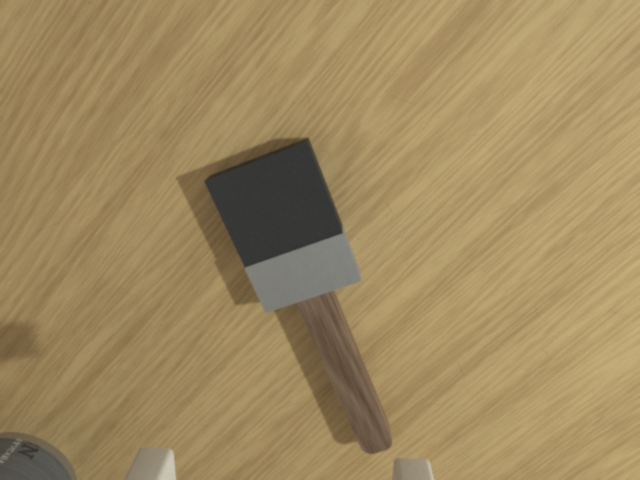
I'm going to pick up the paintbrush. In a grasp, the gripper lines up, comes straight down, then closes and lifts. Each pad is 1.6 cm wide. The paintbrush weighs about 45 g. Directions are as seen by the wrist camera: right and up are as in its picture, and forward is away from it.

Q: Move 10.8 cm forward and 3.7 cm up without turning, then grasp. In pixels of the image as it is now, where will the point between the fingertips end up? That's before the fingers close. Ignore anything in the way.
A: [298, 299]

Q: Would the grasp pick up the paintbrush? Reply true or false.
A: true
